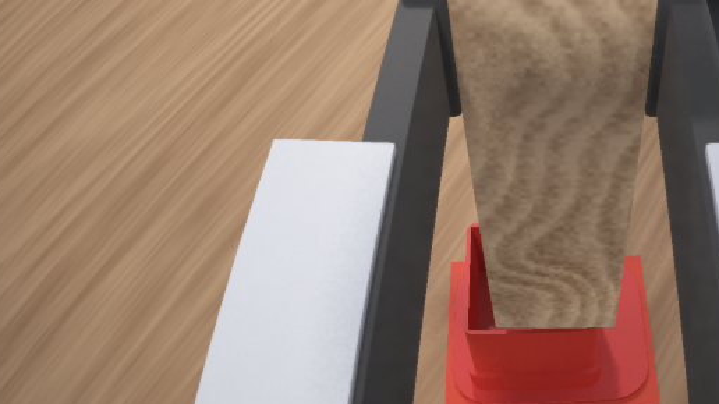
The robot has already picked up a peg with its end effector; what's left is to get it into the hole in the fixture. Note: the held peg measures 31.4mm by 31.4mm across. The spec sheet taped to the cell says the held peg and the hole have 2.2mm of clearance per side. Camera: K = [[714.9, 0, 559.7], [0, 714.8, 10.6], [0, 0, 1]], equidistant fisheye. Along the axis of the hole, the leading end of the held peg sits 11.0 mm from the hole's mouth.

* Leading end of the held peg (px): (555, 277)
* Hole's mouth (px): (530, 275)
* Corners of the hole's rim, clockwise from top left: (471, 226), (586, 223), (595, 326), (467, 330)
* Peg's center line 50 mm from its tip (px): (554, 168)
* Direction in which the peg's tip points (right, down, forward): [0.00, 0.77, 0.63]
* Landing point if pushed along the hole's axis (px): (555, 295)
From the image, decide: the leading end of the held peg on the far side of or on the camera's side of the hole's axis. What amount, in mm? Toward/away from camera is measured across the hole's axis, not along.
Camera's side, 7 mm
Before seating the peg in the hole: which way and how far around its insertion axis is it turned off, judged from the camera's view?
clockwise 3°
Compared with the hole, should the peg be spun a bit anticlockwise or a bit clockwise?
anticlockwise
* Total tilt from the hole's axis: 0 degrees
